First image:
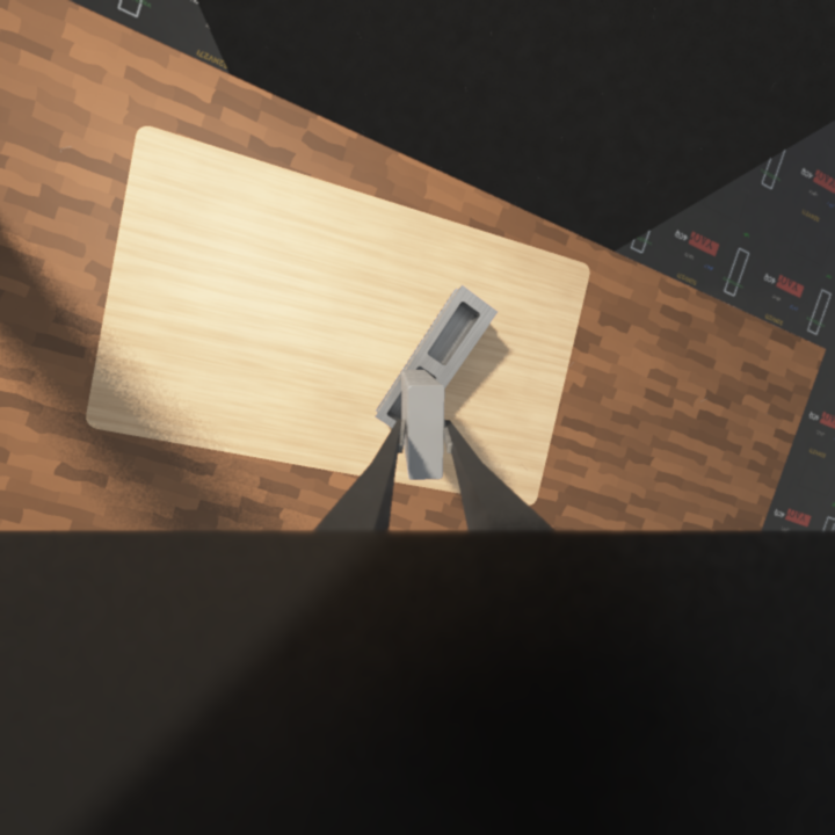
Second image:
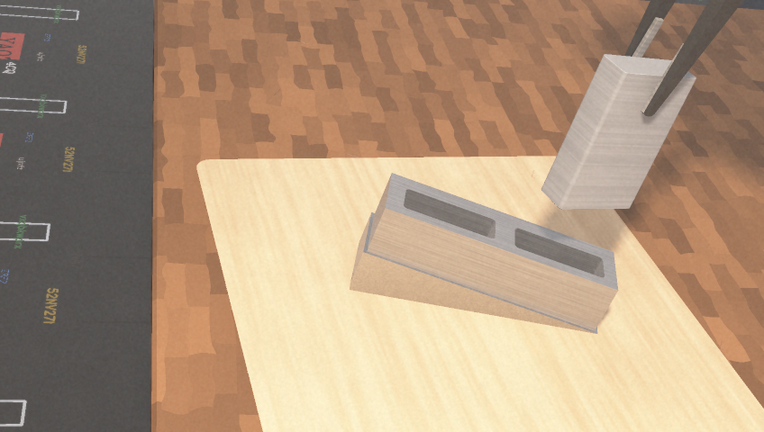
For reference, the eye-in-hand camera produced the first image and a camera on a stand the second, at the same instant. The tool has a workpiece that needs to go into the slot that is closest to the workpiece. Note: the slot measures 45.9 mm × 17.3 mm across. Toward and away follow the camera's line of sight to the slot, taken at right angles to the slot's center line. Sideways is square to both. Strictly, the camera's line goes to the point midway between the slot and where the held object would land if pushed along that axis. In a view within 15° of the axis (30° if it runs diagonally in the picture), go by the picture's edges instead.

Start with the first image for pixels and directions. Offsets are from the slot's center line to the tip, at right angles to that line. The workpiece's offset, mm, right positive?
1 mm

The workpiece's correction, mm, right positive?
-1 mm

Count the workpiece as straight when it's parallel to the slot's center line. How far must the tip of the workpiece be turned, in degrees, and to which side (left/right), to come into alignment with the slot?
3 degrees, right

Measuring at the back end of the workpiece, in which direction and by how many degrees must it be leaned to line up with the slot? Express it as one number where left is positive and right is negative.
+3°

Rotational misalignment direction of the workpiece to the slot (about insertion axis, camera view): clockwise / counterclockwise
counterclockwise

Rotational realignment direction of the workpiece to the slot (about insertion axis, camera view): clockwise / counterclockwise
clockwise
